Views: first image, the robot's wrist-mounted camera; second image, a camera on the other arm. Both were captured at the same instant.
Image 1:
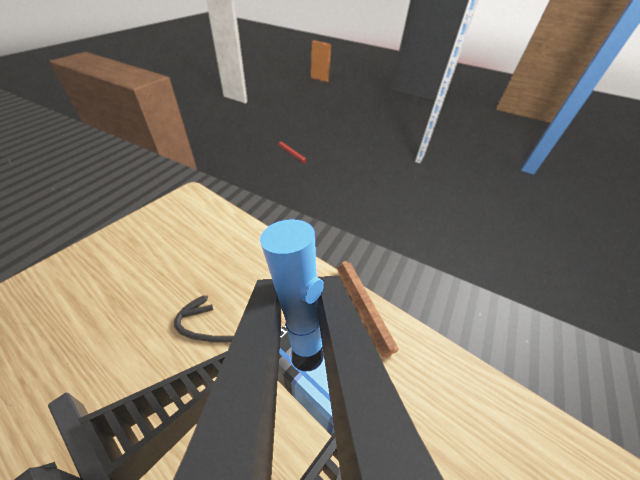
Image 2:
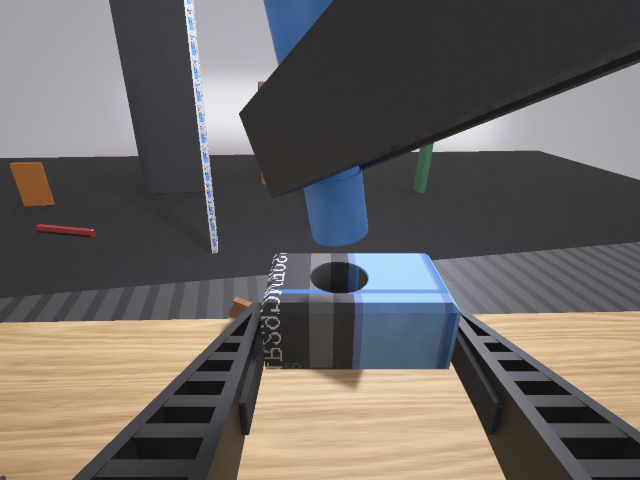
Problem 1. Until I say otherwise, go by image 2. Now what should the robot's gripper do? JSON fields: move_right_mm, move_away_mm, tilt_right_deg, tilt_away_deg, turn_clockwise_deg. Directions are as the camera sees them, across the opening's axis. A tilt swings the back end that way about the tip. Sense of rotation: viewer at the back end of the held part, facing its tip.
{"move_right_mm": 0.0, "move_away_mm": -0.2, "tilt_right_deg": 9, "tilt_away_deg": -1, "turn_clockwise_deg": 0}
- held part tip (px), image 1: [307, 342]
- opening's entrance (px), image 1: [306, 354]
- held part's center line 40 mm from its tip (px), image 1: [291, 260]
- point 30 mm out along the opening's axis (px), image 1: [306, 314]
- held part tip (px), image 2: [340, 234]
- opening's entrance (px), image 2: [339, 276]
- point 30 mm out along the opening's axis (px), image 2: [342, 139]
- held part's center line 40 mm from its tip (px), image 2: [307, 14]
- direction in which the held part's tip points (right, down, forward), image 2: [0.16, 0.90, 0.41]
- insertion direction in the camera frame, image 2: [0.00, 0.90, 0.44]
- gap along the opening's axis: 10.4 mm
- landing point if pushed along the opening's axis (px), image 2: [339, 276]
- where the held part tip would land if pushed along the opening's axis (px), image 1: [307, 354]
